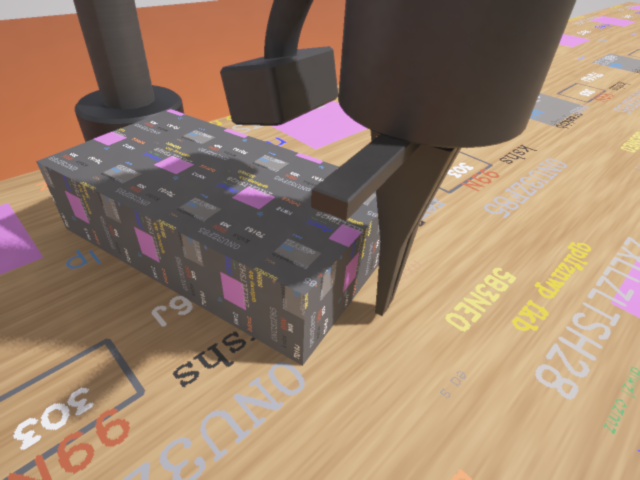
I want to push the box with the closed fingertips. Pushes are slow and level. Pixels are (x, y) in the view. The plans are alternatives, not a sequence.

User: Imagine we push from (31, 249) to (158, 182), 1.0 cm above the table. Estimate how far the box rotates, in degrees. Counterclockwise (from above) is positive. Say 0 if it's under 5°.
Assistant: -32

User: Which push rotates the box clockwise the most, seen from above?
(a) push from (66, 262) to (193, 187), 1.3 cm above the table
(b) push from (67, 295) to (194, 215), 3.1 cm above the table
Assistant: (a)

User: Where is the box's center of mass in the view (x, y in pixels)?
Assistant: (222, 209)

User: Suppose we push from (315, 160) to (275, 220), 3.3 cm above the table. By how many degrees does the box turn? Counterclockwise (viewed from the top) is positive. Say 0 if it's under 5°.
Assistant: -31

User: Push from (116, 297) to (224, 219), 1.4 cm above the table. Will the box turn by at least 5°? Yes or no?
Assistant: No

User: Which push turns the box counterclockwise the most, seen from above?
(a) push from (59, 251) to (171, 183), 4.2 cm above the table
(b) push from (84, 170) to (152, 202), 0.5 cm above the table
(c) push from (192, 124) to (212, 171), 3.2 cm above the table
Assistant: (c)

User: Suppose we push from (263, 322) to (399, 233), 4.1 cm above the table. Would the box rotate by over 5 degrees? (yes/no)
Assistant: yes

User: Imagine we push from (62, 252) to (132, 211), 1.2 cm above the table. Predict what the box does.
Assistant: It slides, and turns clockwise by about 15° (seen from above).
